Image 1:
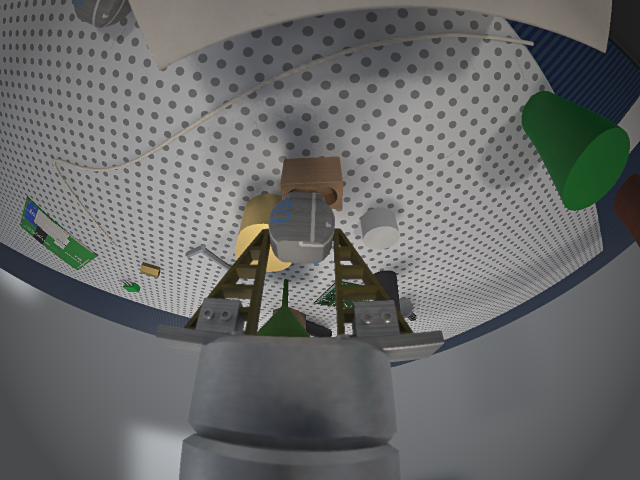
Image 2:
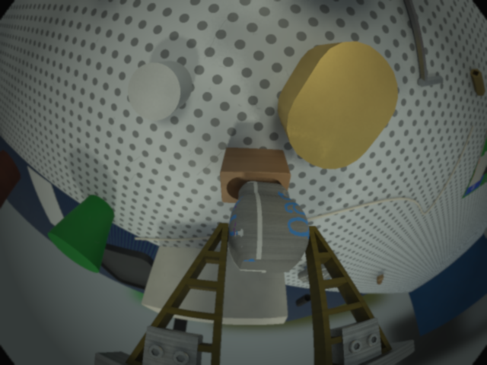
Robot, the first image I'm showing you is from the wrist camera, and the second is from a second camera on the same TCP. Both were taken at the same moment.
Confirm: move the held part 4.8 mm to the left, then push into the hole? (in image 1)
No. That move goes the wrong way. Tilt the held part's back end 6° further from the camera, pivoting on its tip. Twist it 6° anticlockwise, as seen from its back end. Move the held part 4.8 mm to the right. Then push it straight in.
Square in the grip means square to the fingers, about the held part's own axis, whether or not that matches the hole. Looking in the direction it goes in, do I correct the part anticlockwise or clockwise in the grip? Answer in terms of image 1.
anticlockwise
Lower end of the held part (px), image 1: (304, 199)
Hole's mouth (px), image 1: (312, 197)
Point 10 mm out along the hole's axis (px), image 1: (312, 209)
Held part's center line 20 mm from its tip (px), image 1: (302, 221)
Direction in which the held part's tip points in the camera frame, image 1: [0.00, -0.72, 0.69]
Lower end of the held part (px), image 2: (263, 189)
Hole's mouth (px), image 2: (254, 189)
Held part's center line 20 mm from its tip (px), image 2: (266, 221)
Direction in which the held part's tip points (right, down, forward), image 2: [0.02, -0.70, 0.71]
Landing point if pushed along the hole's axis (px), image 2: (263, 188)
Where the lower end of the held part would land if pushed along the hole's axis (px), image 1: (304, 198)
